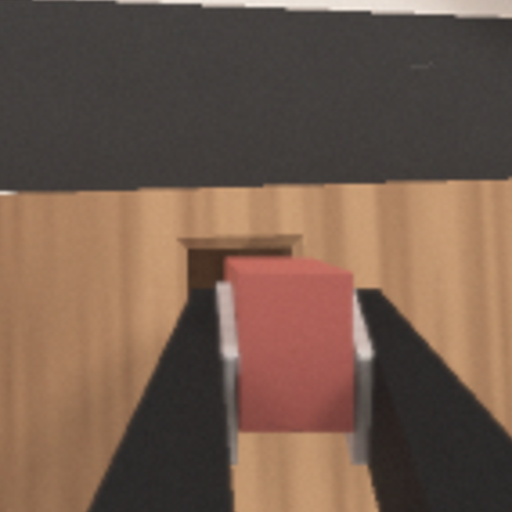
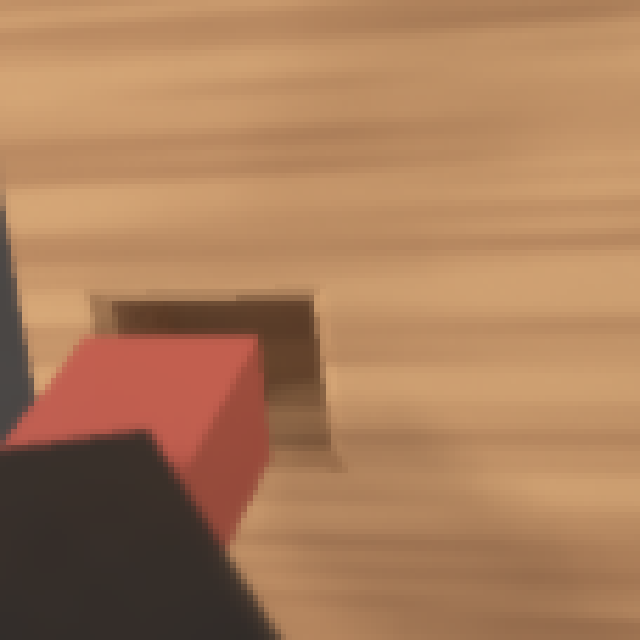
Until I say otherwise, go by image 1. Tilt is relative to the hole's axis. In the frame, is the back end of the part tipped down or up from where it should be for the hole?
down
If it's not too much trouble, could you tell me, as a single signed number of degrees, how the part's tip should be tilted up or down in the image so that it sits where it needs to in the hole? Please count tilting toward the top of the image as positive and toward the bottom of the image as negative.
-2°
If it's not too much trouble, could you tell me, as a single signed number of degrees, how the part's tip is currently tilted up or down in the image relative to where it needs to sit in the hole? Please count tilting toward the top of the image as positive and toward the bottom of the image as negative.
+2°
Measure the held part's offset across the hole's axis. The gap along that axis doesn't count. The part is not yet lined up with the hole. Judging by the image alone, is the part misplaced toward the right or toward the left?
Toward the right
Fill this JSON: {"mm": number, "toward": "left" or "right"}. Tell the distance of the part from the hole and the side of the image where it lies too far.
{"mm": 3.1, "toward": "right"}
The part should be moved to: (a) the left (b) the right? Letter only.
a
